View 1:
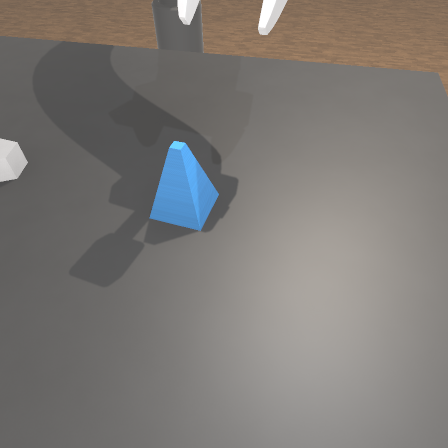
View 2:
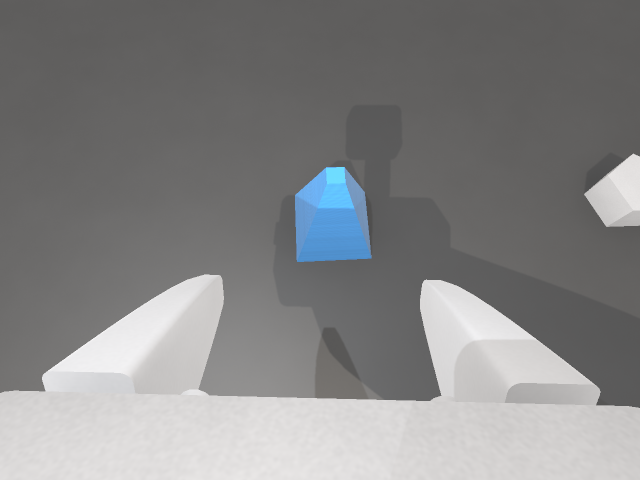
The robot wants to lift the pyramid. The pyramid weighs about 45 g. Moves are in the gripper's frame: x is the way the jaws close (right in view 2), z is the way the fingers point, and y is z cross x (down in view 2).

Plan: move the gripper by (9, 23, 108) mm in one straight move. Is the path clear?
Yes
